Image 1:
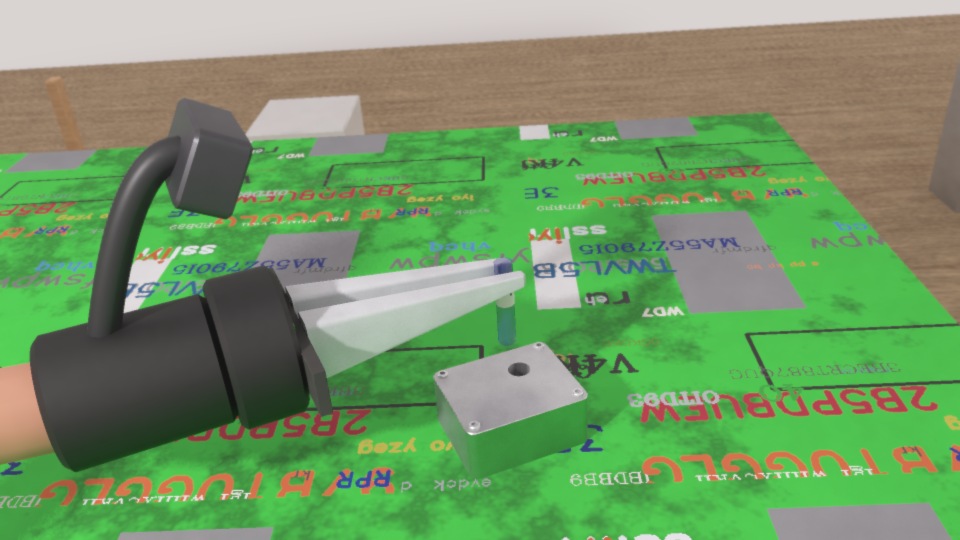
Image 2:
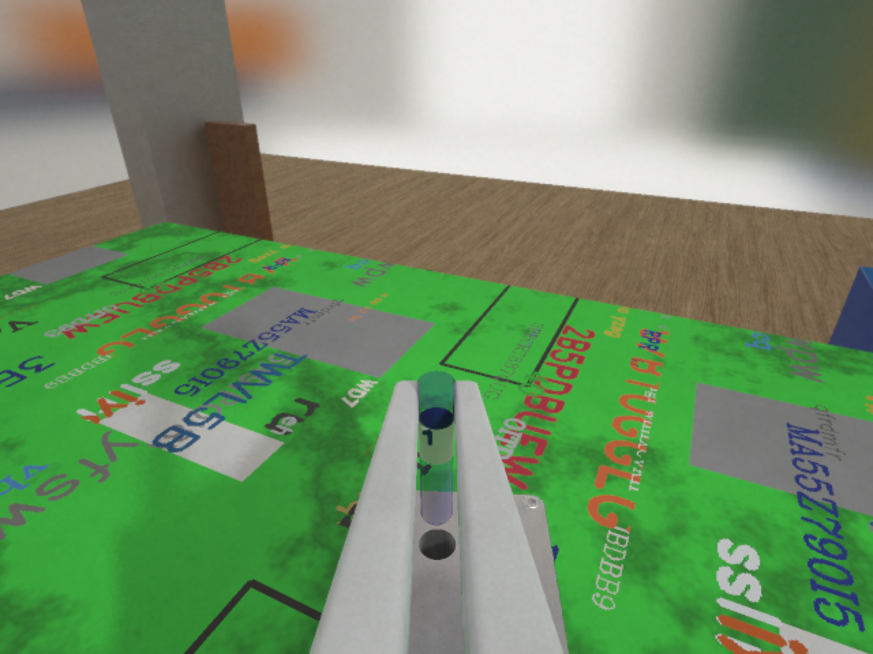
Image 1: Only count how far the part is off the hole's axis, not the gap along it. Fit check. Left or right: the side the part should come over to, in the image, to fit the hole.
Right
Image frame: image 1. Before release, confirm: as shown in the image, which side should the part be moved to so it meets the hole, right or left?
Right
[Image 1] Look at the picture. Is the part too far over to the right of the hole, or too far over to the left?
left
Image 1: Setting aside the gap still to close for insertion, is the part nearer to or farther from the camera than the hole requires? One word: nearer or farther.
nearer
